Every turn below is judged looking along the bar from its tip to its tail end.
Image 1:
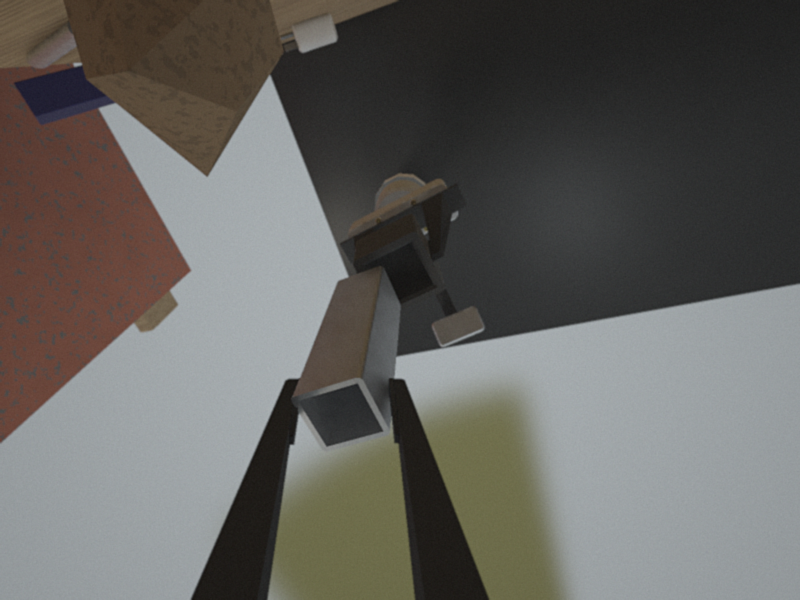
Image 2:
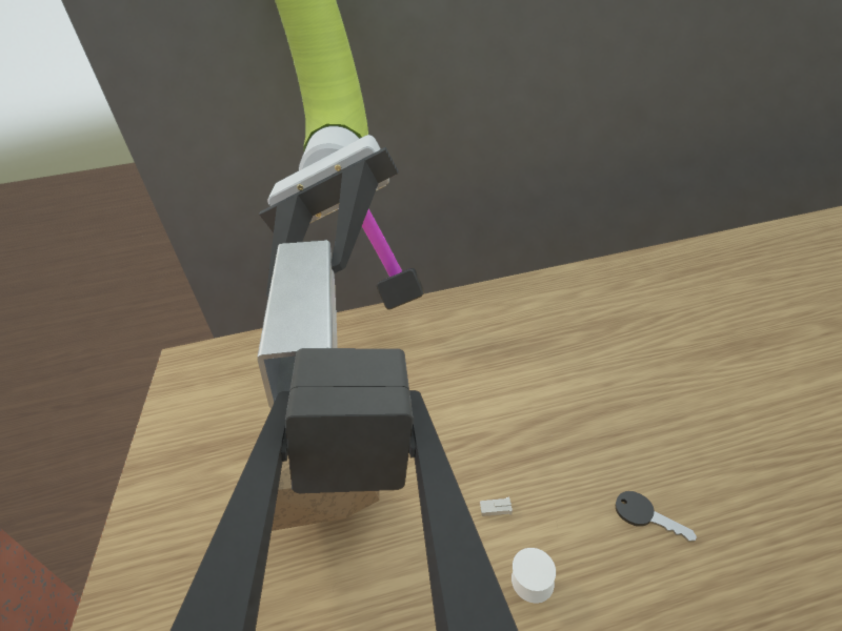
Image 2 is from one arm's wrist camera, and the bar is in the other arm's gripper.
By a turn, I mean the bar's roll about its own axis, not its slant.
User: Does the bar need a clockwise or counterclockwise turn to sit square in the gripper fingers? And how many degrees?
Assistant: 26° counterclockwise
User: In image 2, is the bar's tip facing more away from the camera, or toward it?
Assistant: Toward
